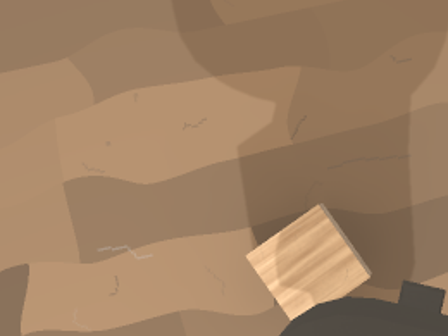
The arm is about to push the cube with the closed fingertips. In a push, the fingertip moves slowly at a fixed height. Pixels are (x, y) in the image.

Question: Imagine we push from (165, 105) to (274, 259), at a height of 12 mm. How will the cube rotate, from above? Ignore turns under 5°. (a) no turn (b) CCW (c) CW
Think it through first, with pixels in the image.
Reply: In the image, it goes mostly down.
The center of mass is at (310, 264).
The push's line passes left of the center of mass.
Pushing down, left of the center of mass, turns it counterclockwise.
Answer: b
